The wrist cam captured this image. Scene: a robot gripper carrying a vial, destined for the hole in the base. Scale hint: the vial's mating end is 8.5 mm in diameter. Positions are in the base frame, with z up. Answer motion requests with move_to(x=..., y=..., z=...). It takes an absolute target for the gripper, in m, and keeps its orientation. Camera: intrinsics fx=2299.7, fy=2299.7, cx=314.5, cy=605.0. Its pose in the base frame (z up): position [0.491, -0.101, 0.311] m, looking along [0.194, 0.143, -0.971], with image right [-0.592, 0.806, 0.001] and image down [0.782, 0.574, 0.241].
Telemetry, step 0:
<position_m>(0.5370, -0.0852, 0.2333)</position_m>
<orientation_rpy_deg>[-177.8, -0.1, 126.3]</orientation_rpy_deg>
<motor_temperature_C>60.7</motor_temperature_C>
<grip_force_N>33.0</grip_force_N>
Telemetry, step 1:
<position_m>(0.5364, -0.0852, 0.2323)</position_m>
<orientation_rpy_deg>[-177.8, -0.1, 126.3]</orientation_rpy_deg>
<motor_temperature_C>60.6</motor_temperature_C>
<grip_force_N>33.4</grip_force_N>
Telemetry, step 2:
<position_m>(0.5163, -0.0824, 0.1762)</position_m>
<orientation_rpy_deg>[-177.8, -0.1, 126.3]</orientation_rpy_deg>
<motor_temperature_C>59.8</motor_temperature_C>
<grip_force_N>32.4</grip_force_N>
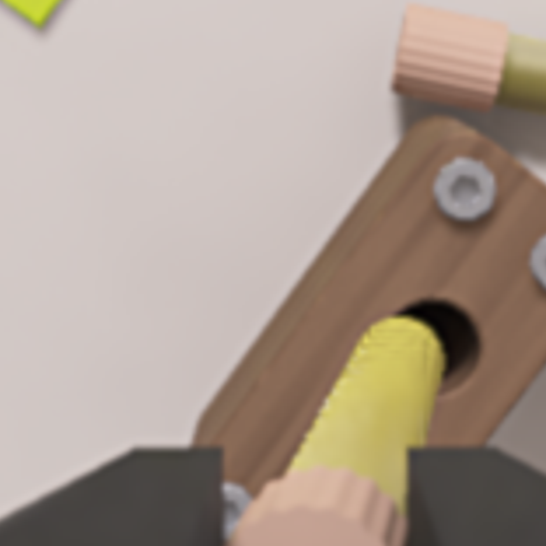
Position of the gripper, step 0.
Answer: (0.5370, -0.0852, 0.2333)
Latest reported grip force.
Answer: 32.4 N
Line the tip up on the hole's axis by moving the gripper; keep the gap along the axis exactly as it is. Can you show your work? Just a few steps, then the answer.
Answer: Now at (0.5163, -0.0824, 0.1762)
Move by (-0.0014, 0.0042, 0.0000)
x: 0.5163 - 0.0014 = 0.5149
y: -0.0824 + 0.0042 = -0.0782
z: 0.1762 + 0.0000 = 0.1762
So: move_to(x=0.5149, y=-0.0782, z=0.1762)
